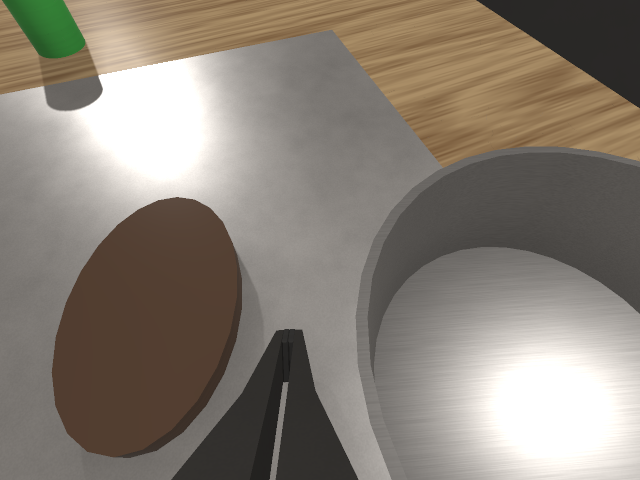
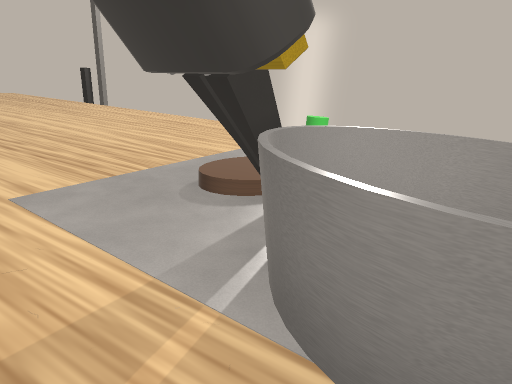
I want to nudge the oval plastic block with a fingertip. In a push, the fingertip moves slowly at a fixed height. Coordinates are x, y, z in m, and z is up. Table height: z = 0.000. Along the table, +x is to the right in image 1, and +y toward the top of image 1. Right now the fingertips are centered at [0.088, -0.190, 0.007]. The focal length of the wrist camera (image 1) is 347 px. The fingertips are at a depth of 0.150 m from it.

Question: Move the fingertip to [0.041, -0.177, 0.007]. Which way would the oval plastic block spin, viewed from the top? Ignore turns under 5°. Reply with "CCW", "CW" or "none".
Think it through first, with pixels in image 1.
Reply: The push goes from [290, 347] to [187, 317].
In image 1, it goes mostly left.
The center of mass is at [157, 305].
The push's line passes through the center of mass.
Pushing left, through the center of mass, slides it with almost no turn.
Answer: none

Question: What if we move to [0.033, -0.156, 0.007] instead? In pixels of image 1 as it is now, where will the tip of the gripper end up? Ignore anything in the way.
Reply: [180, 276]

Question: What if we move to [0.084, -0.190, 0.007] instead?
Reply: [281, 347]

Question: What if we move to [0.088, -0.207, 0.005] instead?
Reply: [288, 390]

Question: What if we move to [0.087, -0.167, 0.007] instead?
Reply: [290, 297]

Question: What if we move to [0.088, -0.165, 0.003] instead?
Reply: [293, 297]
